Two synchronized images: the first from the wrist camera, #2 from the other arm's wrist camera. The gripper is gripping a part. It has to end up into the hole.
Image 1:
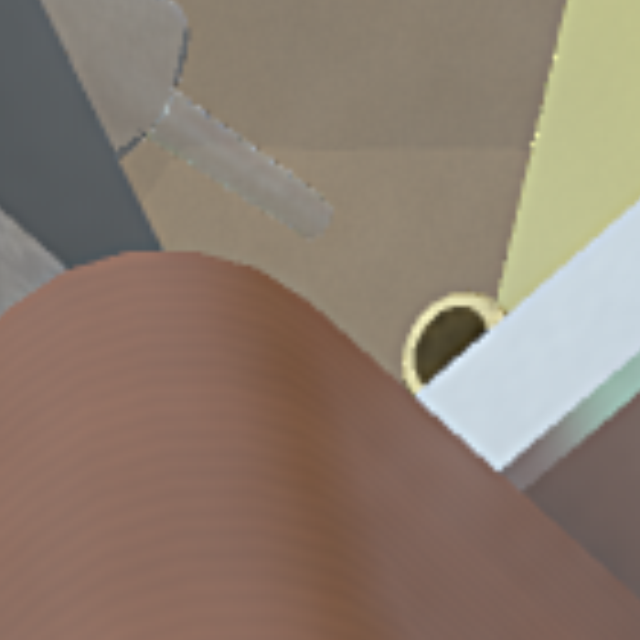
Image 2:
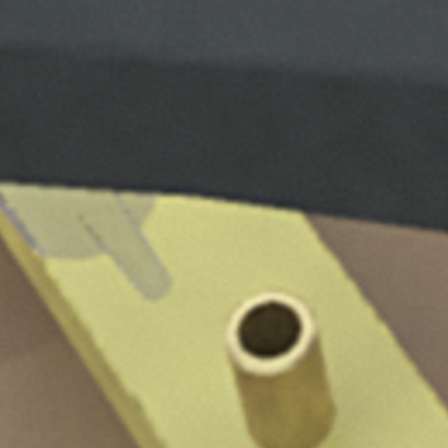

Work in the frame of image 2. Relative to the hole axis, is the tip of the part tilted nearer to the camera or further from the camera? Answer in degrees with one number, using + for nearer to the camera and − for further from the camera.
0

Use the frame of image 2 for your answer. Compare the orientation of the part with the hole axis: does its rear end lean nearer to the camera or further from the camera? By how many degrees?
0°

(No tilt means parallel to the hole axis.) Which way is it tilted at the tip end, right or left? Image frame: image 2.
right

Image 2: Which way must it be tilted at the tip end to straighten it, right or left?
left

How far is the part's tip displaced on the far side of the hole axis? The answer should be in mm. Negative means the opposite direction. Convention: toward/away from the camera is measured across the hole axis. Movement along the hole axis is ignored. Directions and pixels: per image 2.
+3.3

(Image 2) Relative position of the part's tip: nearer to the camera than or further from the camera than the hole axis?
Further

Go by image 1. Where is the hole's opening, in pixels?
(450, 348)

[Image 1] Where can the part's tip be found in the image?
(317, 219)

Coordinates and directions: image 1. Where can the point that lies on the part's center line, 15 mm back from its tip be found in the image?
(160, 112)

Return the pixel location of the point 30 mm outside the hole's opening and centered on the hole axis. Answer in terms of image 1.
(173, 142)

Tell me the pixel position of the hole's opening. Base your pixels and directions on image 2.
(269, 330)

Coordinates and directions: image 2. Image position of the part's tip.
(156, 285)

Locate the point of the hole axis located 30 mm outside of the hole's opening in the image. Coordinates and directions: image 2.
(226, 154)

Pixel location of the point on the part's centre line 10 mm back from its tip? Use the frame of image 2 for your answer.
(120, 235)

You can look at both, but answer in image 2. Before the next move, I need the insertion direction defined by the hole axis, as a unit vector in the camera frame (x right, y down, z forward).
[0.05, 0.68, 0.73]

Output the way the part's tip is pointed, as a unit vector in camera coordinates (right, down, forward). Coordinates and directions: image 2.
[0.22, 0.61, 0.76]

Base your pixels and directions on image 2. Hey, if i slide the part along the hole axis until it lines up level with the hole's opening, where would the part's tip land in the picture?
(168, 328)

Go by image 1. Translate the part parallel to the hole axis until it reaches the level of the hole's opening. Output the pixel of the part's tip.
(384, 269)
